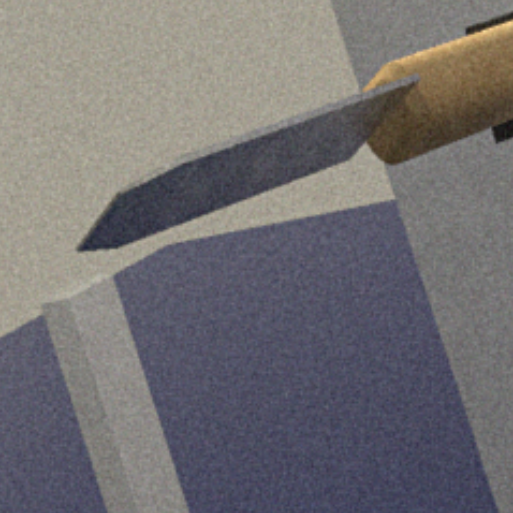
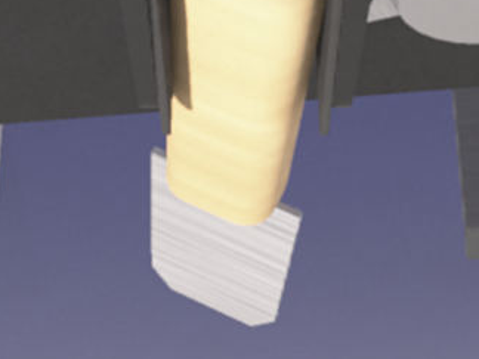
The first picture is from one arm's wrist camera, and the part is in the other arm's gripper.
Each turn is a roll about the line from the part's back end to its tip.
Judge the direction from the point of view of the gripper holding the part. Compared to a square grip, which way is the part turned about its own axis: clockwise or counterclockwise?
clockwise

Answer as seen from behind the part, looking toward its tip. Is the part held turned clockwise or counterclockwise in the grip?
clockwise
